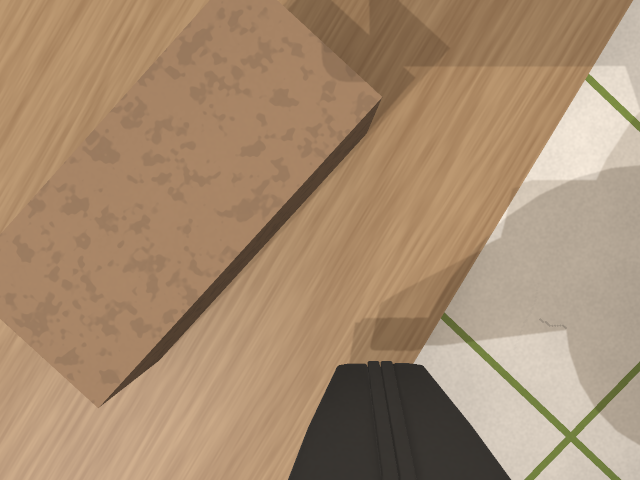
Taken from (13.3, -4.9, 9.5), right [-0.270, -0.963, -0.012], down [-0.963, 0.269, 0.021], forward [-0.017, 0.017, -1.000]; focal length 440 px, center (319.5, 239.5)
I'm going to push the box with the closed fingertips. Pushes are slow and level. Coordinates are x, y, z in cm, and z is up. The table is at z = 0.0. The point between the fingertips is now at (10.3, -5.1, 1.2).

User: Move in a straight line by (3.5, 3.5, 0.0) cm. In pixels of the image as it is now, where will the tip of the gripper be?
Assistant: (153, 250)

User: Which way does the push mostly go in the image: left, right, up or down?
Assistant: left

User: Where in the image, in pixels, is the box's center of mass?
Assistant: (192, 196)

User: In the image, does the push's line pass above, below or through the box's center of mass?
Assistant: Below it

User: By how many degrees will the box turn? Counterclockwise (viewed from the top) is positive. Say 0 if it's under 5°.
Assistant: -32

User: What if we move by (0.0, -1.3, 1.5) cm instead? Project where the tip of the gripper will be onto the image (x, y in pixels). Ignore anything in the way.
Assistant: (468, 388)

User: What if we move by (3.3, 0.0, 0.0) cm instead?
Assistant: (332, 211)
